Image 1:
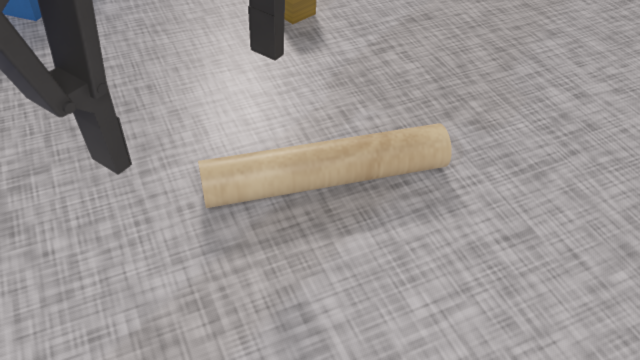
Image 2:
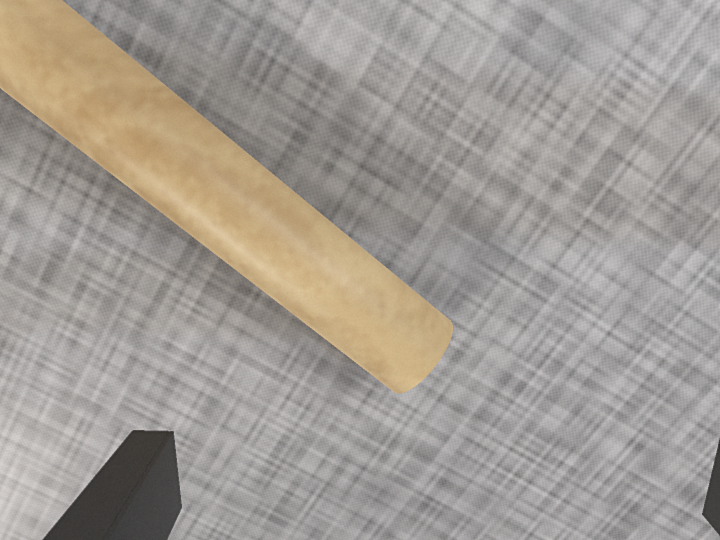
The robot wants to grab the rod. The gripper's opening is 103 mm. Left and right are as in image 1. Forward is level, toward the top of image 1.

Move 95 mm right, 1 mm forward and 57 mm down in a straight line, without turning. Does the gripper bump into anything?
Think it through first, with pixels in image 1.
Path of the gripper's tip: (198, 100) to (374, 182)
Height above the table: 76 mm to 19 mm
After 96 mm, a finger hits the rod at (410, 131).
Answer: Yes.
